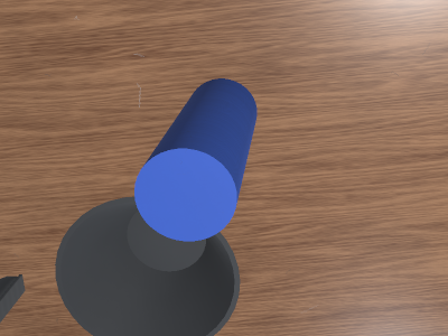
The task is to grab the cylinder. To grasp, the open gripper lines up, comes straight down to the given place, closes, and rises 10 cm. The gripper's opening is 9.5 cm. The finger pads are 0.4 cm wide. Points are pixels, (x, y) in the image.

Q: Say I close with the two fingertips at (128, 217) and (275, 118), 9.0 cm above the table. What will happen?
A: It's held firmly, and lifts cleanly.
